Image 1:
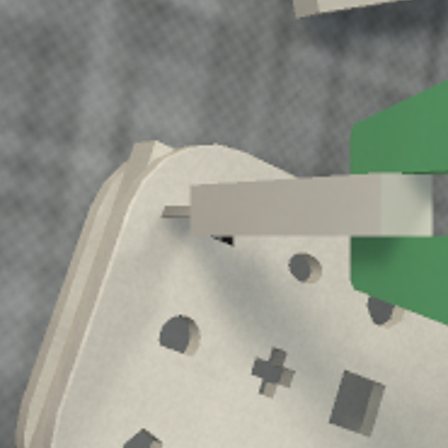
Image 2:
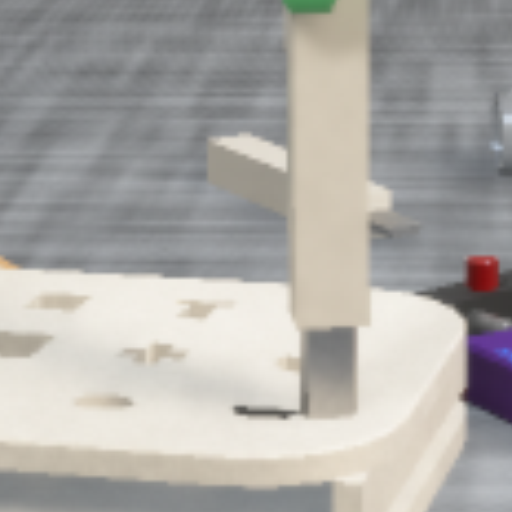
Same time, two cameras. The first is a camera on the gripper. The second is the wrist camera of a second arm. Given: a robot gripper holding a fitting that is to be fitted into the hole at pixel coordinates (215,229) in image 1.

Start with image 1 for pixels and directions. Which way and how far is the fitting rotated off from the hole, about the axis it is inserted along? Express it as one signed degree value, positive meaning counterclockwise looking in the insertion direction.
+20.4°

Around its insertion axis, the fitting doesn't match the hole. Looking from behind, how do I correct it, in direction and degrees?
Clockwise by 20.4°

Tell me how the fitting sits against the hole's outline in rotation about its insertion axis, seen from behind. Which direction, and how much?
Counterclockwise, 20.4 degrees

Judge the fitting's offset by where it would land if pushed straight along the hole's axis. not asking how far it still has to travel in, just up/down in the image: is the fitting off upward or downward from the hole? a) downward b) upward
b

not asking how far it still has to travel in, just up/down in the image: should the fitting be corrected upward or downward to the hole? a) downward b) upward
a

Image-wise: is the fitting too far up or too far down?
Too far up

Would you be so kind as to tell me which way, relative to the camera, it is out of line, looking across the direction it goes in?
Toward the camera

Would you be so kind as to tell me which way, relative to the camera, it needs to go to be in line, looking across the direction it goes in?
Away from the camera
